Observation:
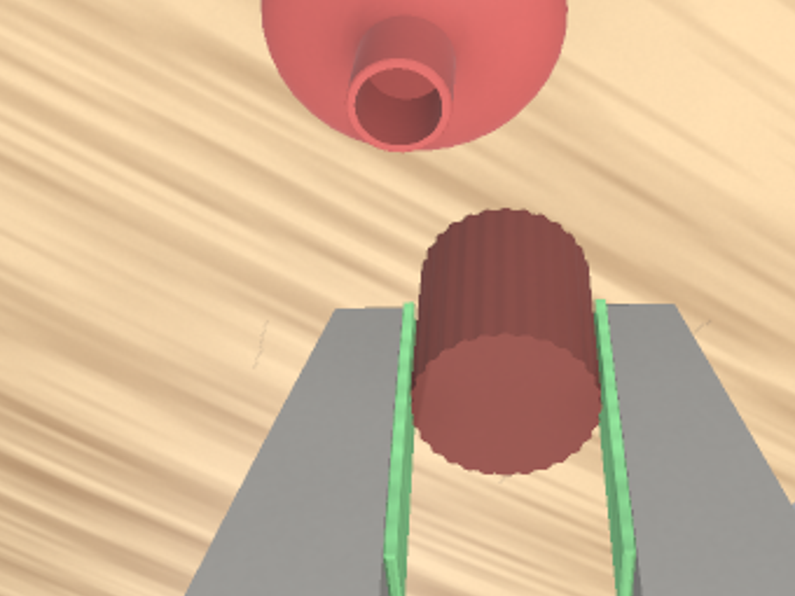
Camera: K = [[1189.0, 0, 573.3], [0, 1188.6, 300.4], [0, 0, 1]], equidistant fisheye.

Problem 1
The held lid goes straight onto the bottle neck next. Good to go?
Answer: No. Shift the held lid 11 mm left and 11 mm closer to the camera. Then push it straight on.
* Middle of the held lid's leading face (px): (505, 278)
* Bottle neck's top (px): (398, 107)
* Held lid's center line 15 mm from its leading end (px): (505, 382)
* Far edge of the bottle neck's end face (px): (396, 153)
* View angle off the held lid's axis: 36°
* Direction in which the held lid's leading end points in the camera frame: [-0.05, -0.60, 0.79]
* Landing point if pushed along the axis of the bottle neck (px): (504, 209)
